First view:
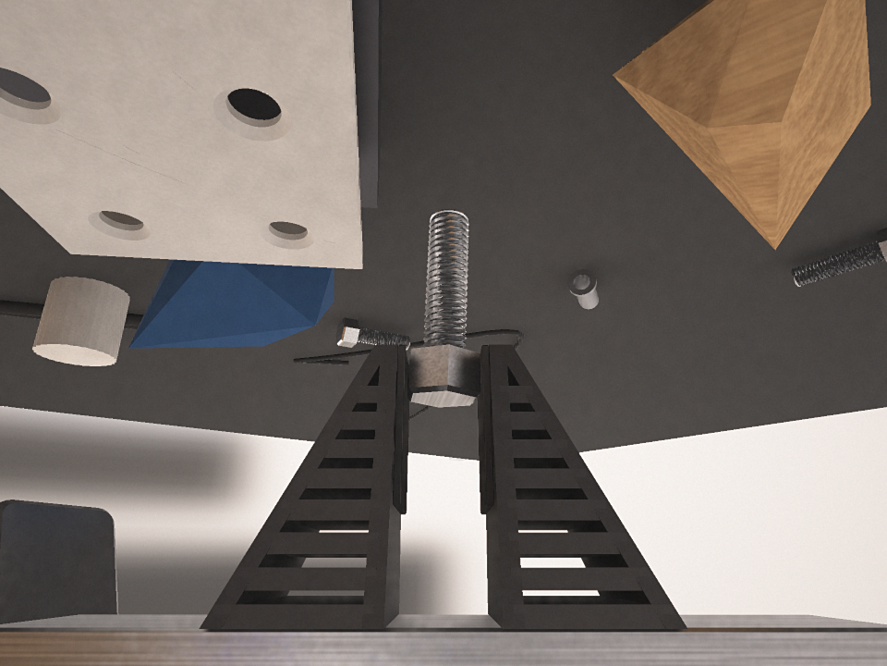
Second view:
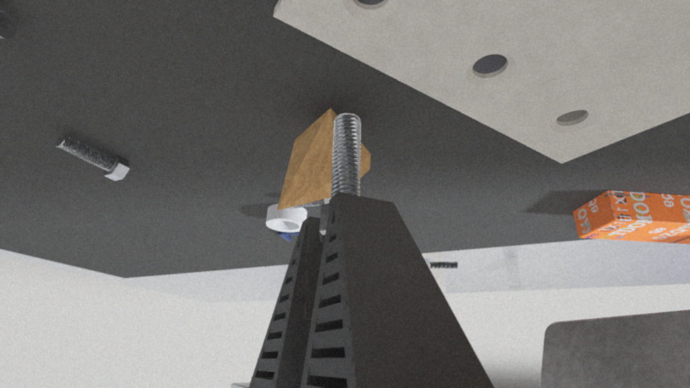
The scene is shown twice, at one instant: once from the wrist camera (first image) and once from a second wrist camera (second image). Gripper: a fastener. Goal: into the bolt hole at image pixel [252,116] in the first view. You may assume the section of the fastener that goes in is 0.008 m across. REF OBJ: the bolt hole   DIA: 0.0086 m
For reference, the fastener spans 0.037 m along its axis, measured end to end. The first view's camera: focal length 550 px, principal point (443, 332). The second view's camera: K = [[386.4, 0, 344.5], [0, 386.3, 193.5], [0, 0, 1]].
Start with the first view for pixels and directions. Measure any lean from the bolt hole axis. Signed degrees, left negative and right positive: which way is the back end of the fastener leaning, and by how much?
-2°

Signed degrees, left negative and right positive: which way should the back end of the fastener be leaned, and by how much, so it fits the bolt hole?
+2°

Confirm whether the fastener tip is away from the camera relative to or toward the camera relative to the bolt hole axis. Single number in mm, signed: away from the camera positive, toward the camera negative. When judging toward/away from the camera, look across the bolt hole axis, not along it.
18.4
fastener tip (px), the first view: (449, 219)
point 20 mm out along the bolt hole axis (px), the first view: (236, 223)
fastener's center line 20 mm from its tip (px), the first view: (445, 311)
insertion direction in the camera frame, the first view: [0.00, -0.94, 0.35]
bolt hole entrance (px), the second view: (490, 71)
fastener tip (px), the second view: (347, 120)
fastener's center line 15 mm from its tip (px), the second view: (346, 164)
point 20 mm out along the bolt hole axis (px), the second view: (500, 138)
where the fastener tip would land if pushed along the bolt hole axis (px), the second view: (348, 109)
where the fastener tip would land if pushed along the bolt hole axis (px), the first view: (449, 203)

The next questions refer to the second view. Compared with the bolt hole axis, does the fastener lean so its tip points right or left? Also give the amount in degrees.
left, 1°

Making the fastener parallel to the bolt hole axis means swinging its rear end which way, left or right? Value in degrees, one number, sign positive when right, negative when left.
-1
